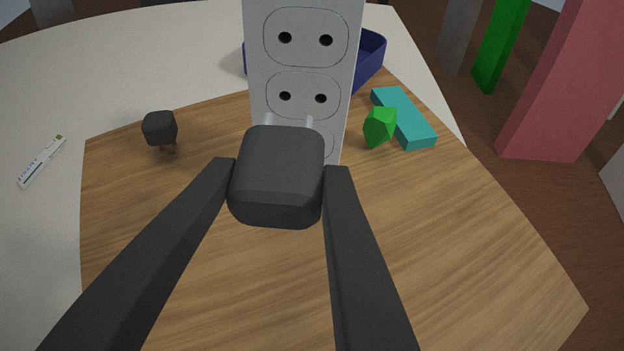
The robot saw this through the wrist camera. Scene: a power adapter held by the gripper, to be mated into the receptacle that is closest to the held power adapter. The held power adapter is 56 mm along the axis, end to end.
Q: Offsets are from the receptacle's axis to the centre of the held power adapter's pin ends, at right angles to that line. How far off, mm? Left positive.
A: 5 mm

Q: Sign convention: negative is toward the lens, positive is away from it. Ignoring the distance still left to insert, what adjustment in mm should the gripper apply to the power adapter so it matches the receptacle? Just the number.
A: 2
